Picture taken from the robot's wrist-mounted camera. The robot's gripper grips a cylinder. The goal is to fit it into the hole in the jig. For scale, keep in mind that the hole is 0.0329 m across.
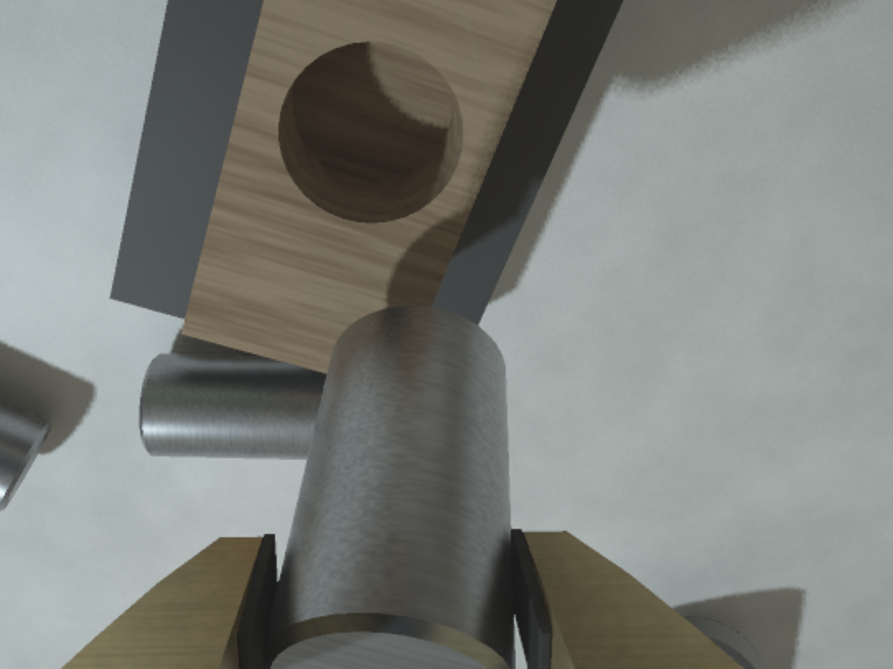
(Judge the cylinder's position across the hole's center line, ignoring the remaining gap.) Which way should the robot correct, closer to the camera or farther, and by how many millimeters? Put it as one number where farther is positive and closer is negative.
-39.0 mm
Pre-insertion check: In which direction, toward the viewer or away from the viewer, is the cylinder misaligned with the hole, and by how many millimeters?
Away from the viewer, 39.0 mm
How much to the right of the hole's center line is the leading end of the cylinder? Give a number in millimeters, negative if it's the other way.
6.9
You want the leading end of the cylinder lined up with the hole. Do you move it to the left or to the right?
left
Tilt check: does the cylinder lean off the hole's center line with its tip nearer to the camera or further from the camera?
nearer
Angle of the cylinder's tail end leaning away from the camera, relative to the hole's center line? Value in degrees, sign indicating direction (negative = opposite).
11
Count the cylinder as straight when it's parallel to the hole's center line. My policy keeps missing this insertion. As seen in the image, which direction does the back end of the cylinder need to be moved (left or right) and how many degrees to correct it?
Right, 7 degrees
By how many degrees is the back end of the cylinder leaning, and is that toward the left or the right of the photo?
7°, toward the left.
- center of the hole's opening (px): (371, 137)
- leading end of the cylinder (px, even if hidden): (417, 367)
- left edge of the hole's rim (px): (278, 140)
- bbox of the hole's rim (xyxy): [279, 42, 463, 222]
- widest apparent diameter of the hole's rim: 185 px
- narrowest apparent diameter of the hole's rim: 180 px
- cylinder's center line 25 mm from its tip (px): (406, 480)
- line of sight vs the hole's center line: 16°
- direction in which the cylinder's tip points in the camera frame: [0.10, -0.61, 0.79]
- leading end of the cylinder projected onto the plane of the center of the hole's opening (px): (414, 326)
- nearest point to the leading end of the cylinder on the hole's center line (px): (369, 163)
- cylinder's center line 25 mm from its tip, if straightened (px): (424, 458)
